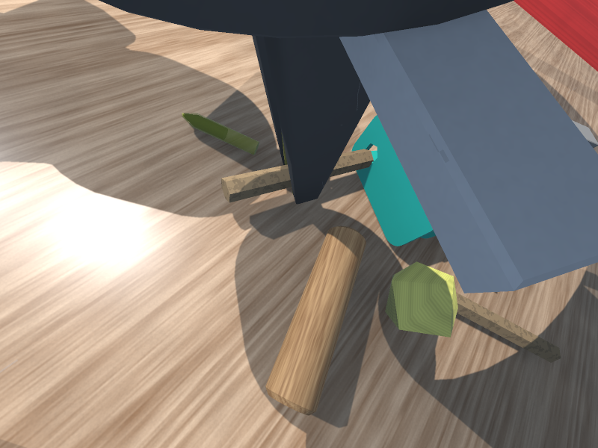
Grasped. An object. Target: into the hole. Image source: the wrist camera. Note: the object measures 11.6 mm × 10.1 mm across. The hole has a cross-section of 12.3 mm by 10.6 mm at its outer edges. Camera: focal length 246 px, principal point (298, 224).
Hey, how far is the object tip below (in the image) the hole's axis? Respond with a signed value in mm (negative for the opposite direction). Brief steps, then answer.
Tip at (366, 158), hole at (371, 153)
Gap along the axis ≈ 0.9 mm
Pushed straight in, it lands at (367, 158)
Its miss has a component of 4.1 px toward the bottom of the picture
Scale that way ≈ 1.69 px/mm
Offset = 4.1 / 1.69 = 2.4 mm
Final answer: 2.4

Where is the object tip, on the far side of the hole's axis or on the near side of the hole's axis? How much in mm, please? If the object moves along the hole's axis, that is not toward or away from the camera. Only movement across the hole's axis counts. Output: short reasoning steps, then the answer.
Tip at (366, 158), hole at (371, 153)
Gap along the axis ≈ 0.9 mm
Pushed straight in, it lands at (367, 158)
Its miss has a component of 3.5 px to the far side
Scale that way ≈ 1.11 px/mm
Offset = 3.5 / 1.11 = 3.2 mm
Final answer: far side, 3.2 mm

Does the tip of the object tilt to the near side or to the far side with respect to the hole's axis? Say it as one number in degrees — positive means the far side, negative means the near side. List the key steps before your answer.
Tip at (366, 158)
50 mm back along its center line: (298, 173)
If it were straight, that would be at (292, 163)
The difference has a component of 4.3 px to the near side
At about 0.77 px/mm, that's 4.3 / 0.77 = 5.6 mm
Its tail end leans asin(5.6 / 50) = 6° that way, so its tip points to the far side
Final answer: 6

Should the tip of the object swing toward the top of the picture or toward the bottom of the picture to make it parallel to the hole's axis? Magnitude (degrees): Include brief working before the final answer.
Tip at (366, 158)
50 mm back along its center line: (298, 173)
If it were straight, that would be at (292, 163)
The difference has a component of 10.2 px toward the bottom of the picture
At about 1.93 px/mm, that's 10.2 / 1.93 = 5.3 mm
Its tail end leans asin(5.3 / 50) = 6° that way, so its tip points toward the top of the picture
Final answer: down, 6 degrees

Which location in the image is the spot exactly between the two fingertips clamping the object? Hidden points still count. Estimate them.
(299, 180)

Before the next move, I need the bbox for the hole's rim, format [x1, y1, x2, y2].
[365, 143, 377, 163]

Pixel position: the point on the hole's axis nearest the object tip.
(369, 153)

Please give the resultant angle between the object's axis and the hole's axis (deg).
9 degrees
